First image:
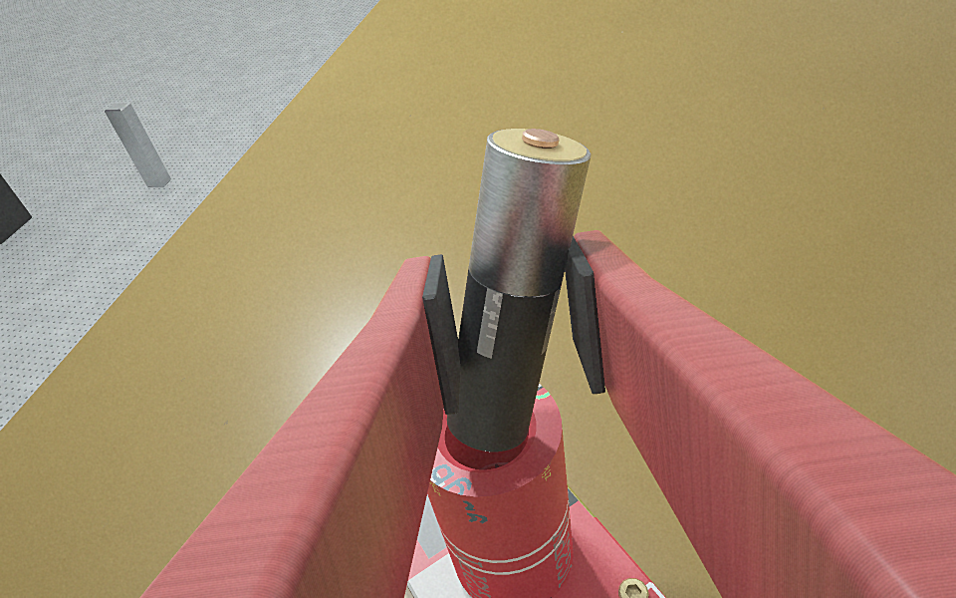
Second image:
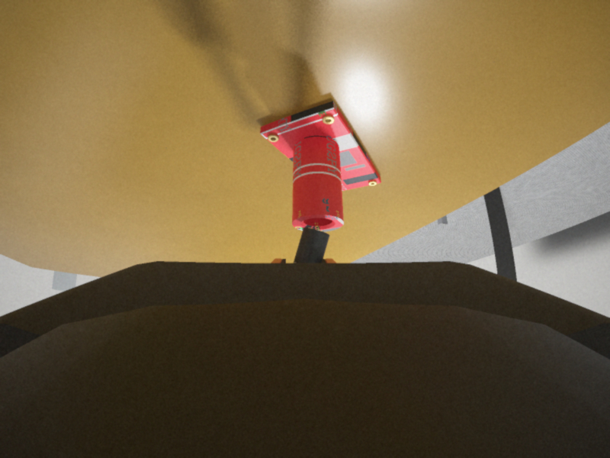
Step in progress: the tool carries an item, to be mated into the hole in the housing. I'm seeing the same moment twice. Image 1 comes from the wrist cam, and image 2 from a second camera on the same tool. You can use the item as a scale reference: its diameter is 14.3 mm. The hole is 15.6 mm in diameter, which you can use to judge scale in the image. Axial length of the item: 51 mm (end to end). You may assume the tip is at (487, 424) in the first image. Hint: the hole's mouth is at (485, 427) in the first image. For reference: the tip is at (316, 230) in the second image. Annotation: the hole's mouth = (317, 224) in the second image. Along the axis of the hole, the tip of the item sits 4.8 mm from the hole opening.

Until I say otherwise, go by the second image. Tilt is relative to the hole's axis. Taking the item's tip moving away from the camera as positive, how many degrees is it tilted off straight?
-11°
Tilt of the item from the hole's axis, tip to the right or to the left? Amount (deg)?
17° right
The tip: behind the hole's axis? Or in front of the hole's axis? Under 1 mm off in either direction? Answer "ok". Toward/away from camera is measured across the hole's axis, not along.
In front
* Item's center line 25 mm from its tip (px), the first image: (510, 301)
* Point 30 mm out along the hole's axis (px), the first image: (459, 310)
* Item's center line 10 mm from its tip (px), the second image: (311, 249)
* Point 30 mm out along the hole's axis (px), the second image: (318, 279)
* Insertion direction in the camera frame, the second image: [0.00, -0.96, 0.29]
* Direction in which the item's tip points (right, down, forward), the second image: [0.28, -0.96, 0.08]
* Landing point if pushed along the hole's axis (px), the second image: (316, 222)
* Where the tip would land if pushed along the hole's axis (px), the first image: (490, 440)
